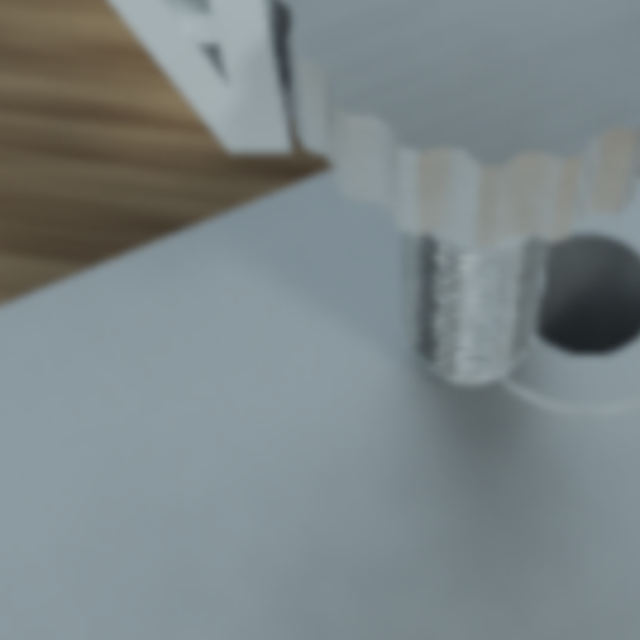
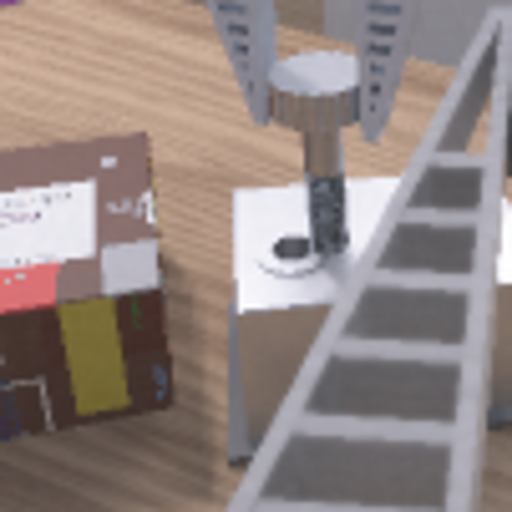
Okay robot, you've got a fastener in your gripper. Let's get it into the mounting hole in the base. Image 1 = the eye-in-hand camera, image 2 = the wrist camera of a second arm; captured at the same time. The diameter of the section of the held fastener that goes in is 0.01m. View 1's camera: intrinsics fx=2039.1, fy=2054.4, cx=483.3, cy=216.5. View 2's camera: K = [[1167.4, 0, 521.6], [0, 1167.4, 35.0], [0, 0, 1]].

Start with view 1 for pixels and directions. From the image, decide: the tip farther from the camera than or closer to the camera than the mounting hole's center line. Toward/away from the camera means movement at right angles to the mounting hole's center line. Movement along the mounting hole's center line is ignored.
Closer
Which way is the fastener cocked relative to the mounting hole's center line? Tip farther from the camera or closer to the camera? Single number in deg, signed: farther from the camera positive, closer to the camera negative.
5
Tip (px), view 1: [469, 323]
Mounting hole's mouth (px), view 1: [588, 294]
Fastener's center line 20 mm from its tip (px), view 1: [479, 204]
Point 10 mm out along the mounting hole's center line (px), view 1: [591, 227]
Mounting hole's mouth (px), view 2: [293, 248]
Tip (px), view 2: [330, 246]
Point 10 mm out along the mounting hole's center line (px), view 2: [291, 216]
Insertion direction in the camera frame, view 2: [-0.05, 0.87, 0.49]
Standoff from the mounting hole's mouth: 0.6 mm
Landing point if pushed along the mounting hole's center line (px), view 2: [330, 248]
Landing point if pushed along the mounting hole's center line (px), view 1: [470, 327]
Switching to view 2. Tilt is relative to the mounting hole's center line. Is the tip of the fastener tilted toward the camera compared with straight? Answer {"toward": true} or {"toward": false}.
{"toward": true}
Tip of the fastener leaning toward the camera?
Yes
